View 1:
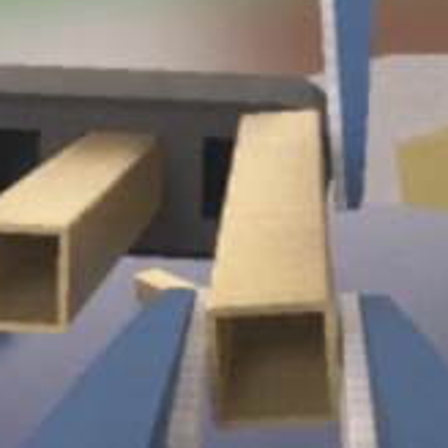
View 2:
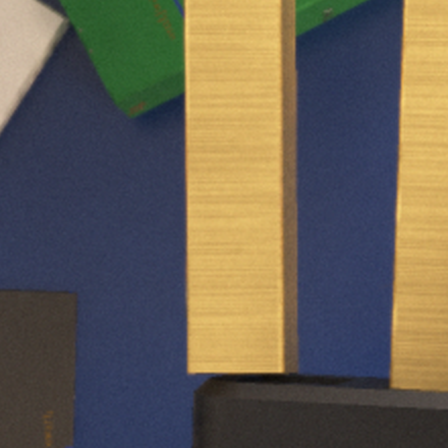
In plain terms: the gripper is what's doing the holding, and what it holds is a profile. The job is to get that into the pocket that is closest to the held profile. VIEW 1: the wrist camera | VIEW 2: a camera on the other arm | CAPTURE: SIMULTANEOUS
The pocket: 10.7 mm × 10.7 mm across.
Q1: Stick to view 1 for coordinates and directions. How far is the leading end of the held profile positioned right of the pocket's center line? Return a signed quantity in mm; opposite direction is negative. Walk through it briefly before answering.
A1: Tip at [282, 151], pocket at [243, 180]
Gap along the axis ≈ 0.7 mm
Pushed straight in, it lands at [282, 150]
Its miss has a component of 38.9 px right
Scale that way ≈ 7.86 px/mm
Offset = 38.9 / 7.86 = 4.9 mm
Final answer: +4.9
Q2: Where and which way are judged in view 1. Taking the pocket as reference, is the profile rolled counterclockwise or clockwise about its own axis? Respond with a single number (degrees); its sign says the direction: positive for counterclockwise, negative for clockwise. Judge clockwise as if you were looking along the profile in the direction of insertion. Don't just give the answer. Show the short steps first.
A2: Across its tip, its midline runs from [242, 153] to [321, 149]
Matched to the pocket, that would run from [242, 150] to [321, 152]
So it's rolled about 5° counterclockwise
Final answer: +5
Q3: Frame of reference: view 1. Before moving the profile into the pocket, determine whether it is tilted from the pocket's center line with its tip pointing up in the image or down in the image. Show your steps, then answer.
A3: Tip at [282, 151]
50 mm back along its center line: [277, 261]
If it were straight, that would be at [248, 227]
The difference has a component of 34.4 px down in the image
At about 10.35 px/mm, that's 34.4 / 10.35 = 3.3 mm
Its rear end leans asin(3.3 / 50) = 4° that way, so its tip points up in the image
Final answer: up
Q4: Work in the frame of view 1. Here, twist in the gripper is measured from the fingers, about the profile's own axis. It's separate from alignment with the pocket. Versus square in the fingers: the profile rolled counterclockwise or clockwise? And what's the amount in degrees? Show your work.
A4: Across its tip, its midline runs from [242, 153] to [321, 149]
Square in the fingers, that would run from [242, 149] to [321, 153]
So it's rolled about 6° counterclockwise
Final answer: counterclockwise, 6°
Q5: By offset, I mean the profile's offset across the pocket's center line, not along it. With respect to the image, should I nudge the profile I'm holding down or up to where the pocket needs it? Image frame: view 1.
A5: down
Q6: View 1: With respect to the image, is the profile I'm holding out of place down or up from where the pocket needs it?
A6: up
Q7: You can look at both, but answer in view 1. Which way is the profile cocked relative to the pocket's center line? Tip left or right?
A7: left
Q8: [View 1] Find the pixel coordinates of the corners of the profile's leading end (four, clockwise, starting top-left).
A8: [240, 115], [319, 110], [324, 187], [245, 192]
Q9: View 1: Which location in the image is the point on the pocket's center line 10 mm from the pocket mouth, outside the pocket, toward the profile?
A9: [236, 193]
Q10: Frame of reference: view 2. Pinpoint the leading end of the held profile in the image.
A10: [244, 373]
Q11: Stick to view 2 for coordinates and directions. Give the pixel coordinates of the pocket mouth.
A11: [298, 379]
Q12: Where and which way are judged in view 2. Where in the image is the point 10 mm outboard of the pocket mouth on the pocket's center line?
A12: [301, 287]
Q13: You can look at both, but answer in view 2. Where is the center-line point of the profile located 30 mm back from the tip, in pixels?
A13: [242, 89]
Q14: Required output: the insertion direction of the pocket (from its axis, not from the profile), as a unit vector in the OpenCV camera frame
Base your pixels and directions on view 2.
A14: [-0.04, 1.00, 0.07]
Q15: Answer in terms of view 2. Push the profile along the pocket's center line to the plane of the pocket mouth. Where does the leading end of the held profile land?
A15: [244, 379]
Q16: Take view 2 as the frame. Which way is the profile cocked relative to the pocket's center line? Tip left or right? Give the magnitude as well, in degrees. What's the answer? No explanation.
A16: right, 2°
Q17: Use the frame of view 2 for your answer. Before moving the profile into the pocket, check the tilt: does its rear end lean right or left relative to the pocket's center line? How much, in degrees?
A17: left, 2°
